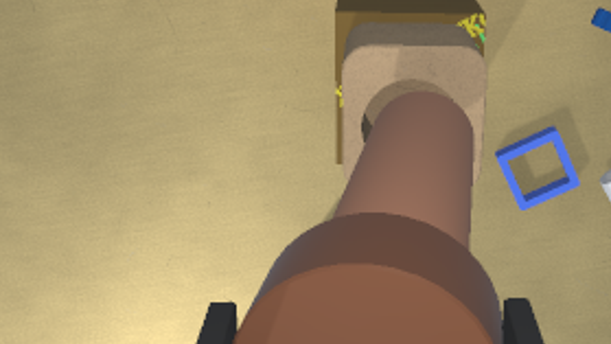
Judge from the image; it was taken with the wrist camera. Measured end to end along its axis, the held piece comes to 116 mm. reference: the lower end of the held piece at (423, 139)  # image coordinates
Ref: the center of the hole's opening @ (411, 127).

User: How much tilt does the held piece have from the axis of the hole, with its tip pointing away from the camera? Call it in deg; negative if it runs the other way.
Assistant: 2
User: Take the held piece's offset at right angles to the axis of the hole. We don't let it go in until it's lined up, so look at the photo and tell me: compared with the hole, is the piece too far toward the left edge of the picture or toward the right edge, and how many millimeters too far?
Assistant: Toward the right edge, 2.7 mm
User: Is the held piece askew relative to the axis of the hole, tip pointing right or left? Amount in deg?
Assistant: 7° right
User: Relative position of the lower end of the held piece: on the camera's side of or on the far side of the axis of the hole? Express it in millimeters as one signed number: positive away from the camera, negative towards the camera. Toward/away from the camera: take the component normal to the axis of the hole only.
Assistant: 0.6
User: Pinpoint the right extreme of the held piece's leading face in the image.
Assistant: (466, 133)
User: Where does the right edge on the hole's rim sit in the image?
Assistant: (460, 119)
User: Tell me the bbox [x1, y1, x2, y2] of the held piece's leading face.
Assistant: [379, 96, 467, 179]
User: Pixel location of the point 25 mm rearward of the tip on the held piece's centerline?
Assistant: (415, 170)
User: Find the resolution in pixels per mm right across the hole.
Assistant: 3.5
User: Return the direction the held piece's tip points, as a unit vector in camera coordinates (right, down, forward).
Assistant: [0.08, -0.38, 0.92]
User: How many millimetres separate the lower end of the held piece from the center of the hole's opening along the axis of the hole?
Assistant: 9.2 mm
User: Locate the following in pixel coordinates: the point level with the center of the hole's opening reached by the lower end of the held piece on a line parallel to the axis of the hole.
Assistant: (421, 128)
